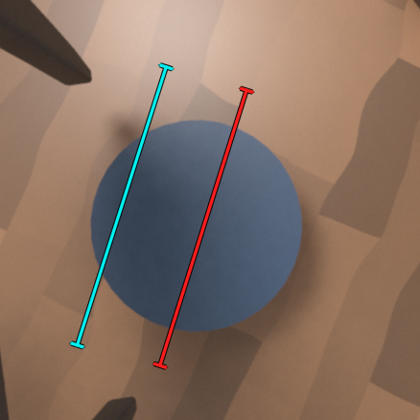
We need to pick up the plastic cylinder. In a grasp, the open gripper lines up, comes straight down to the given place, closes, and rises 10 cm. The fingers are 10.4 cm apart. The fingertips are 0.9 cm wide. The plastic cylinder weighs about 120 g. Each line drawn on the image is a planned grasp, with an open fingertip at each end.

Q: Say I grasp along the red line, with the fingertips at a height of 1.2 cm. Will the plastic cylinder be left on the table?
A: No
